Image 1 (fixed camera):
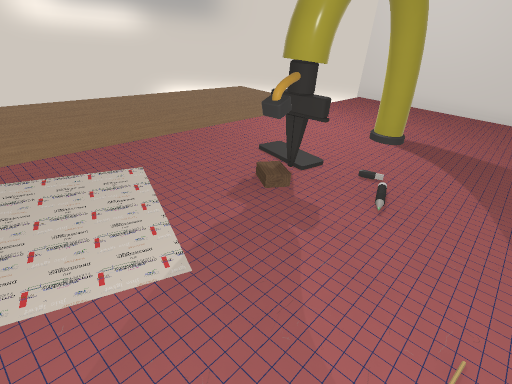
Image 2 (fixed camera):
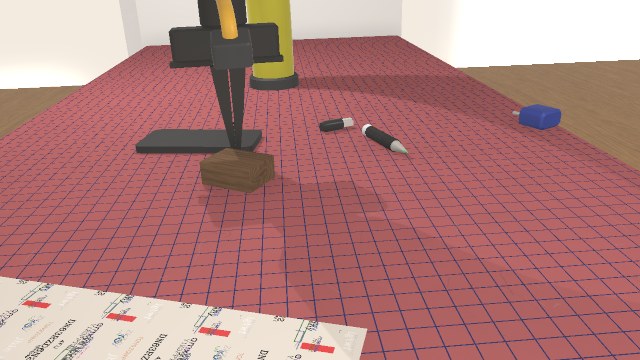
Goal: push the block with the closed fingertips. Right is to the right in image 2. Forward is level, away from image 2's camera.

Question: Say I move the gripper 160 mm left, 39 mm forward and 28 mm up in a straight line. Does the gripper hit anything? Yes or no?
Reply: No
